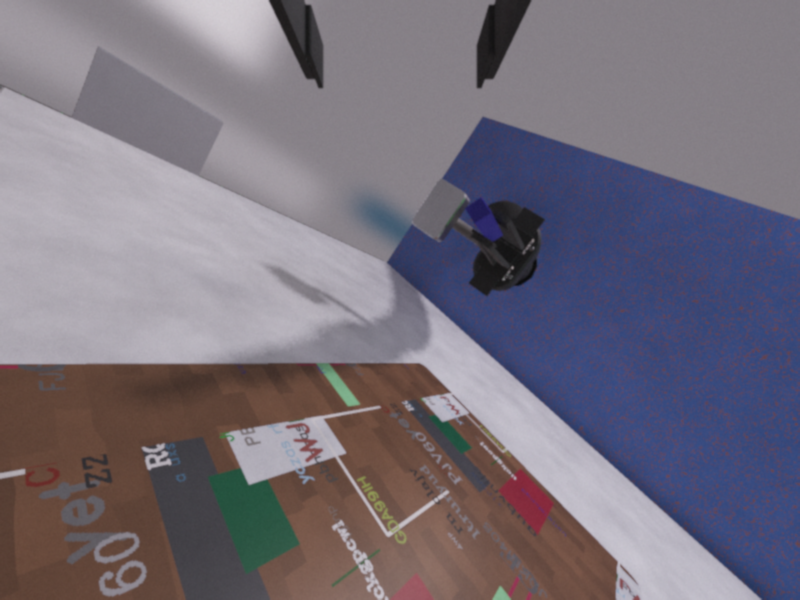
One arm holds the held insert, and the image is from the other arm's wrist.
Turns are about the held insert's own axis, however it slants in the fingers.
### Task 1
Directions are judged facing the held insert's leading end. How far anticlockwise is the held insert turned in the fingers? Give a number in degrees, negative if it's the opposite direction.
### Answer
-23

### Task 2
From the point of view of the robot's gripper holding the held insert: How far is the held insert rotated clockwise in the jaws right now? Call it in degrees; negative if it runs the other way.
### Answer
-23
